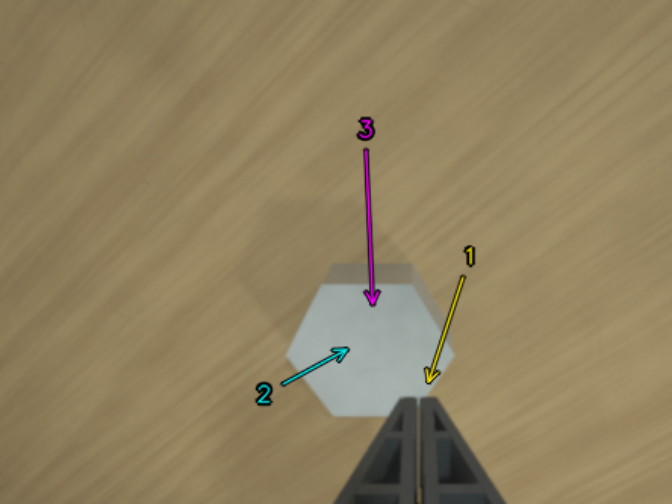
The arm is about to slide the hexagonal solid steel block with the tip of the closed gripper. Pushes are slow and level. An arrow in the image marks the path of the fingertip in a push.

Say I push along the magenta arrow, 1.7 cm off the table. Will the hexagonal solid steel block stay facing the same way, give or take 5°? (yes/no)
yes
